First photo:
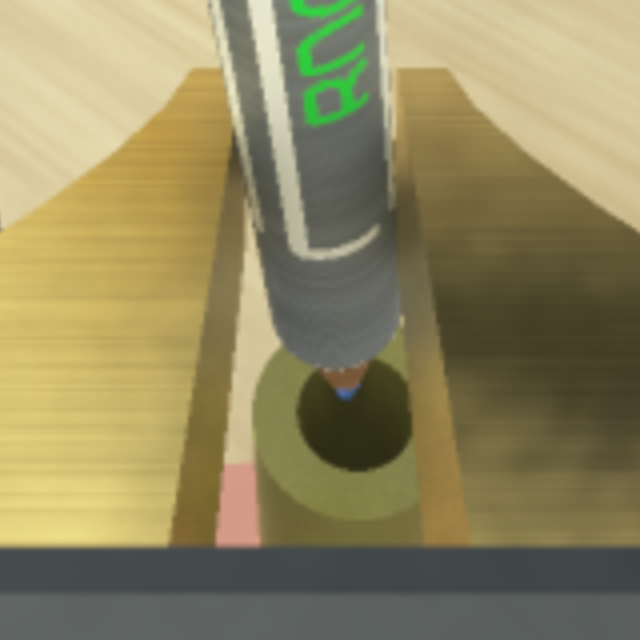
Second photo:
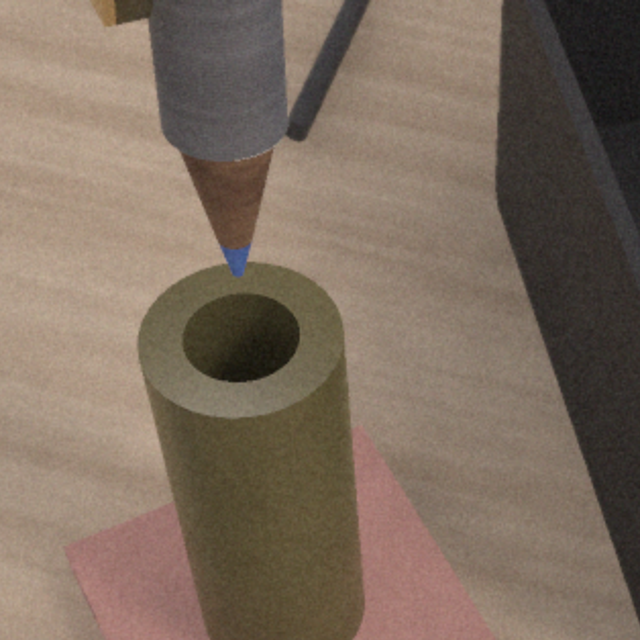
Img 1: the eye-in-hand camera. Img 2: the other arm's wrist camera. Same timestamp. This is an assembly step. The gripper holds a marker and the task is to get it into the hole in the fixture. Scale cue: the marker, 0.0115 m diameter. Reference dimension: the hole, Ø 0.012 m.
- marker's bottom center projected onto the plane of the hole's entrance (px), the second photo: (245,320)
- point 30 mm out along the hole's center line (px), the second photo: (205,110)

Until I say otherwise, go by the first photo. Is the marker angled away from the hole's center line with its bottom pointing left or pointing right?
right
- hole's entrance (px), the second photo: (241,336)
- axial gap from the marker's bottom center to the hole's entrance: 7.2 mm
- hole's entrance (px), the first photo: (356,411)
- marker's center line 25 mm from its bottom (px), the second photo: (219,55)
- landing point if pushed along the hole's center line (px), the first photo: (346,430)
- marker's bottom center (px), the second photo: (237,273)

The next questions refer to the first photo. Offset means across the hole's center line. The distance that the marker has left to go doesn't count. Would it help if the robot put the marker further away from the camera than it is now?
Yes

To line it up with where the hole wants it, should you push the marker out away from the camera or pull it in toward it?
Push out

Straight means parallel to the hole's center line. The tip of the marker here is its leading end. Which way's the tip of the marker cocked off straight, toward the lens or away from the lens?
Away
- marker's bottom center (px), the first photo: (347,392)

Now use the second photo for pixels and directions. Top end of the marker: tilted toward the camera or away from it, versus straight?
Away

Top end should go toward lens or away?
toward
